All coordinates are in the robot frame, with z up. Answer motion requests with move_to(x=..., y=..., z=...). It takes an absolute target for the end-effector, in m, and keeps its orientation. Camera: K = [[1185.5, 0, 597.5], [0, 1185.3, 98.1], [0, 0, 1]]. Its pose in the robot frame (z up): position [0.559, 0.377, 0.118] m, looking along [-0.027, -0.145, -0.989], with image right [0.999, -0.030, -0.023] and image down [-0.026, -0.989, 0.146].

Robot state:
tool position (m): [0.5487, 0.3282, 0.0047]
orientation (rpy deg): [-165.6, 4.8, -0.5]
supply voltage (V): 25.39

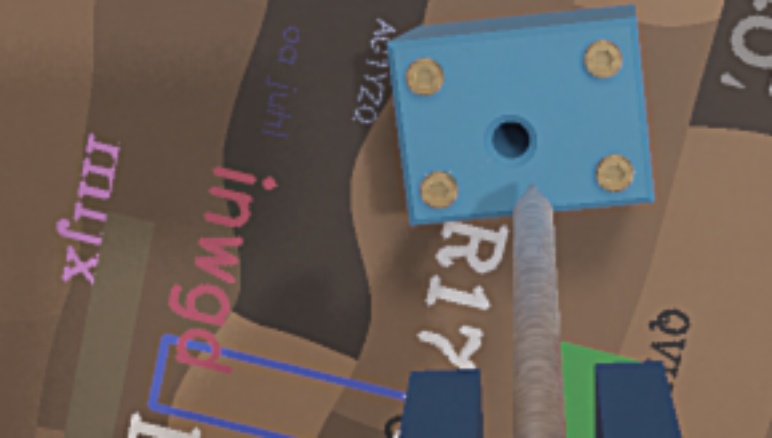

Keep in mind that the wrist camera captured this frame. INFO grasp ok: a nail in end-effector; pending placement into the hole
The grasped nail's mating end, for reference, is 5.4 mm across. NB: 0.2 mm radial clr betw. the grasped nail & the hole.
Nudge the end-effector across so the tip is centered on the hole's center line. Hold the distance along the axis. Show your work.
Now at [0.5487, 0.3282, 0.0047]
Move by [-0.0037, 0.0051, 0.0000]
x: 0.5487 - 0.0037 = 0.5450
y: 0.3282 + 0.0051 = 0.3333
z: 0.0047 + 0.0000 = 0.0047
Answer: move_to(x=0.5450, y=0.3333, z=0.0047)
